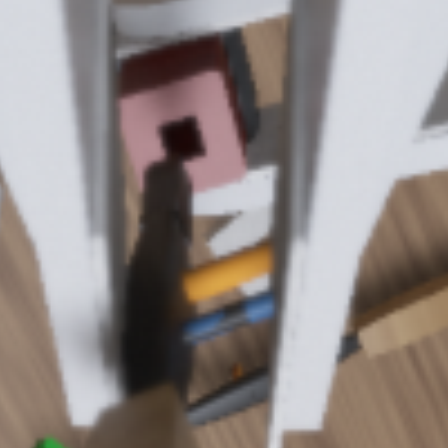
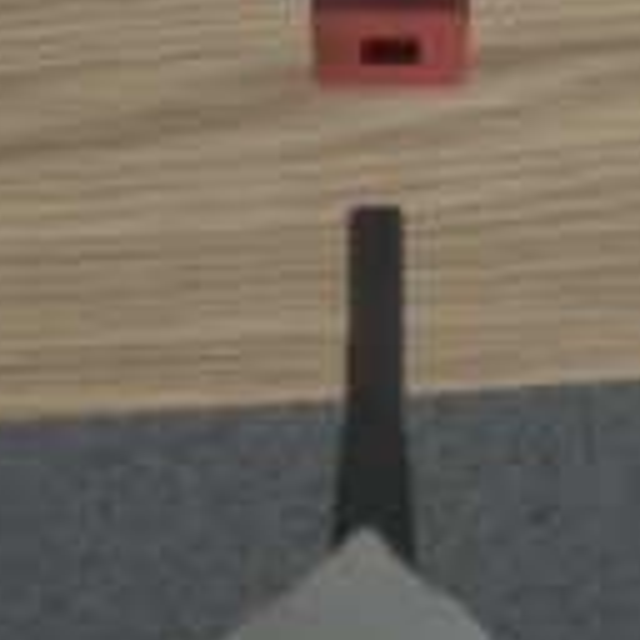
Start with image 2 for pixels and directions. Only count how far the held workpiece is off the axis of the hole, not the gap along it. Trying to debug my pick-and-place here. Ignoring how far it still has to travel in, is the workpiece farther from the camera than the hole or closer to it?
Farther
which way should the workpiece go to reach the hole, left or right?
right
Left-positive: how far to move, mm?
-0.9 mm
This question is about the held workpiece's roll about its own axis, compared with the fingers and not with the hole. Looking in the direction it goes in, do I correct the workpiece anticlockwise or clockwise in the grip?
clockwise
